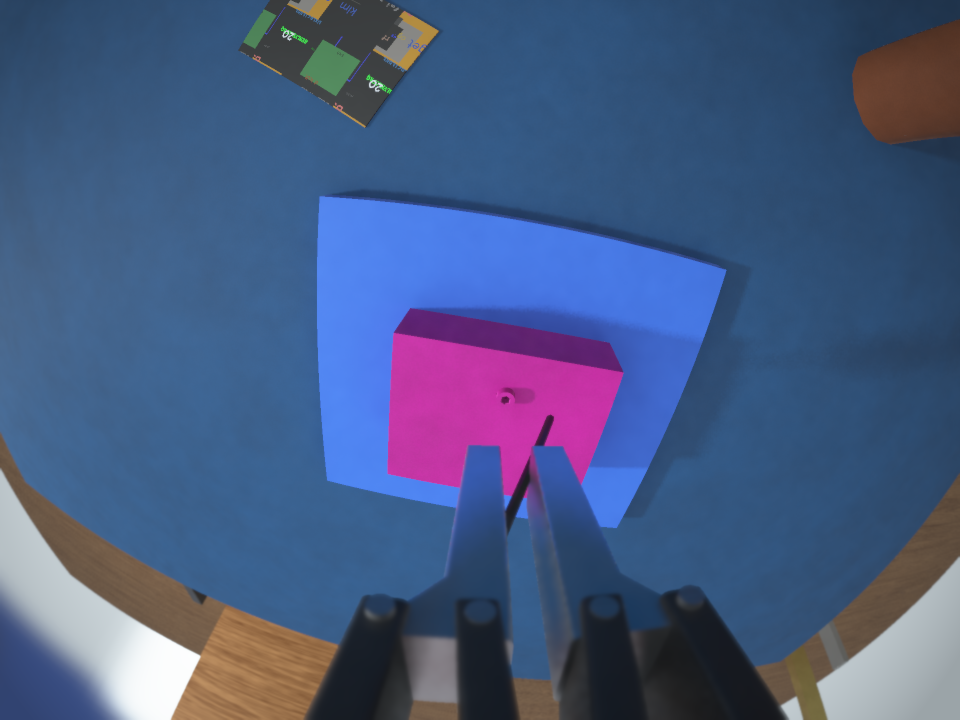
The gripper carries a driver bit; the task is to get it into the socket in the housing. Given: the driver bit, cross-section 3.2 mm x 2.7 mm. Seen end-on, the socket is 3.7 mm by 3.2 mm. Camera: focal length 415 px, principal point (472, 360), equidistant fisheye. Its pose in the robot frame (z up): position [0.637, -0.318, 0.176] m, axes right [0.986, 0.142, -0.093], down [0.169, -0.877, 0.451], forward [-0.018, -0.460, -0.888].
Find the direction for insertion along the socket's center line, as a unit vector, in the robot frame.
[0.00, 0.00, -1.00]
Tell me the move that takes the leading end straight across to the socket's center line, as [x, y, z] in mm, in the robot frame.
[-17.3, -2.0, 0.0]
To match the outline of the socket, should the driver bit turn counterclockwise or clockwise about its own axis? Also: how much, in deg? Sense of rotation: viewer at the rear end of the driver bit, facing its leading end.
Hard to tell from this view: probably between 22° clockwise and 13° counterclockwise. A closer look or another angle would help.
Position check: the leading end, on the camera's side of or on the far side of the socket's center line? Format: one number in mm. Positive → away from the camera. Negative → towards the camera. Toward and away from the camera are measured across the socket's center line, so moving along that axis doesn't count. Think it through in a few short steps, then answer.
Leading end at (550, 418), socket at (505, 400)
Gap along the axis ≈ 10.4 mm
Pushed straight in, it lands at (548, 403)
Its miss has a component of 4.5 px away from the camera
Scale that way ≈ 2.11 px/mm
Offset = 4.5 / 2.11 = 2.1 mm
So: 2.1
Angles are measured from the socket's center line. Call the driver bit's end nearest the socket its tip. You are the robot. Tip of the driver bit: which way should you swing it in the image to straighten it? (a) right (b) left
b
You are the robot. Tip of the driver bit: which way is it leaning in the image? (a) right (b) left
a
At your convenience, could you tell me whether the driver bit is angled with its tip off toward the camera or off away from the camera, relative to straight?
Away
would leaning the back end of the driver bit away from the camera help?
yes
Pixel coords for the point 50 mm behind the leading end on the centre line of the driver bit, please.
(520, 489)
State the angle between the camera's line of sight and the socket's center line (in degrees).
32°
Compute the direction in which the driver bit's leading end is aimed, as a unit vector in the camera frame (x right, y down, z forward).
[0.33, -0.27, 0.91]
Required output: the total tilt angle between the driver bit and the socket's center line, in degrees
17°
